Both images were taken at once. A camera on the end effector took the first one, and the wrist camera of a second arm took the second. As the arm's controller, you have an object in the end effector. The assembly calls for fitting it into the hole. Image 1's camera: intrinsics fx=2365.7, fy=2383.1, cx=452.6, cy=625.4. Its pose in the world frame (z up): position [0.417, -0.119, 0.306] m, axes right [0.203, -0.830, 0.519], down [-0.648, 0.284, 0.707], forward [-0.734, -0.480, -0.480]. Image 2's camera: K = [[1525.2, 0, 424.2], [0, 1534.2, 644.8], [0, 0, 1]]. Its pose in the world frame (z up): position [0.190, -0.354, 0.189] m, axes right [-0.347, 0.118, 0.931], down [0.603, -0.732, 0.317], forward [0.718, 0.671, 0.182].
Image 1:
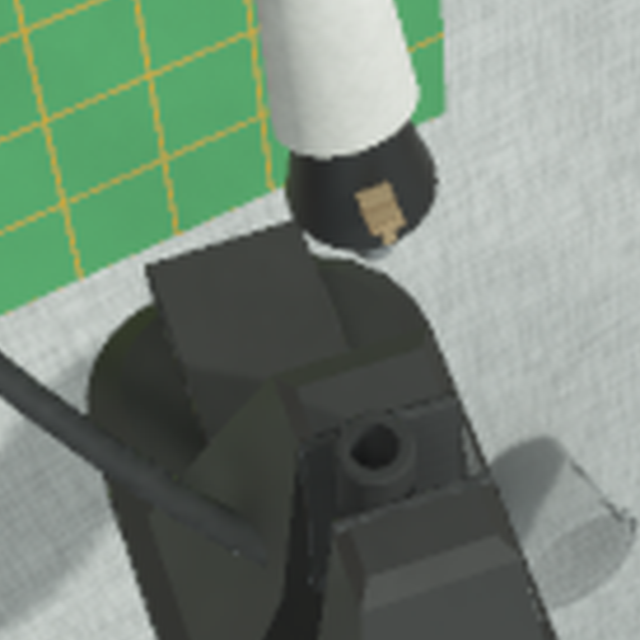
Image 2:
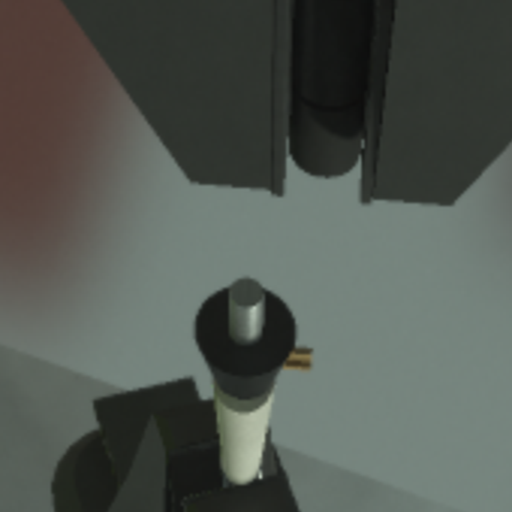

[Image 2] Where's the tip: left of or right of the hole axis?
Left
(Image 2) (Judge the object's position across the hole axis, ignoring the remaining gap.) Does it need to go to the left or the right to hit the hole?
right
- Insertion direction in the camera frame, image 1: [-0.02, 0.37, 0.93]
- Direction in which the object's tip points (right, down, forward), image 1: [0.08, 0.36, 0.93]
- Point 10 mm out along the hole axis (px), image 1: (372, 393)
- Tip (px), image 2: (246, 292)
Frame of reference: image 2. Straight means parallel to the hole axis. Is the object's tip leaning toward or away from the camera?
It's leaning toward the camera.
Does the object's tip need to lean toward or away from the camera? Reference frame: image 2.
It needs to lean away from the camera.
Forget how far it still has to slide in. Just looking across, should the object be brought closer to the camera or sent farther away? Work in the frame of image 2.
farther away
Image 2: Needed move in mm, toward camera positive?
-3 mm
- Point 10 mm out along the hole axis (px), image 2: (320, 215)
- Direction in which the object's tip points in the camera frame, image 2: [0.13, -0.29, -0.95]
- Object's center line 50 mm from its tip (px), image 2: (241, 473)
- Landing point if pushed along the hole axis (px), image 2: (245, 167)
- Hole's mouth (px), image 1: (374, 446)
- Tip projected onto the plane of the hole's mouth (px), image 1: (376, 362)
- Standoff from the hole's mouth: 21 mm
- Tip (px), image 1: (373, 241)
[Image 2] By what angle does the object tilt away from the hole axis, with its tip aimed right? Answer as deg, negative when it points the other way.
1
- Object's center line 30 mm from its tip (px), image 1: (326, 16)
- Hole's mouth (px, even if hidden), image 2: (324, 151)
